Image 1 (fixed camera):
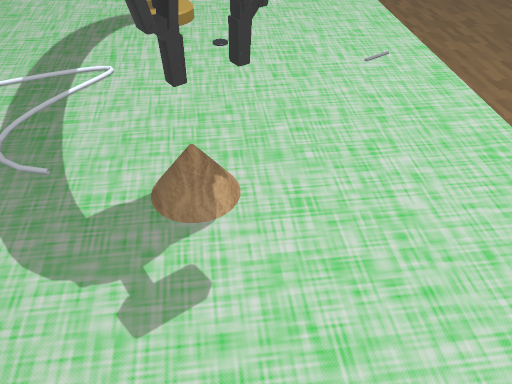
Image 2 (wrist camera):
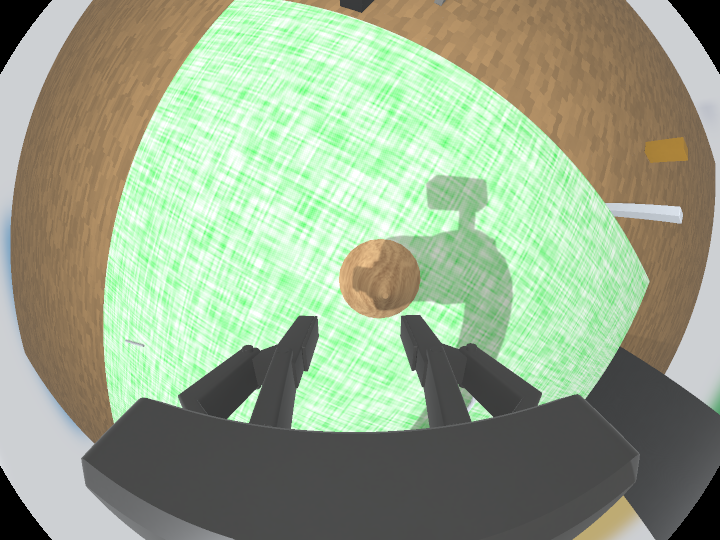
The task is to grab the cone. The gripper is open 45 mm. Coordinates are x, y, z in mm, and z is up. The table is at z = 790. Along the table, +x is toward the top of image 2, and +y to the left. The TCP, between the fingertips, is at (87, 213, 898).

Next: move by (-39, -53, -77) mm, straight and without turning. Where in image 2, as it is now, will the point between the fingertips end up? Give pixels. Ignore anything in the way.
(418, 329)

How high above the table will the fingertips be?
31 mm

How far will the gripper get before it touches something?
All the way
